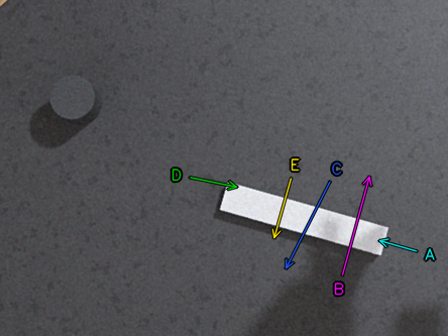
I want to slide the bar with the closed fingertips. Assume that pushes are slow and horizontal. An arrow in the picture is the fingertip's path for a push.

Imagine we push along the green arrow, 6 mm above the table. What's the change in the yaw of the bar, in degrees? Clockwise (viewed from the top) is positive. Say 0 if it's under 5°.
0
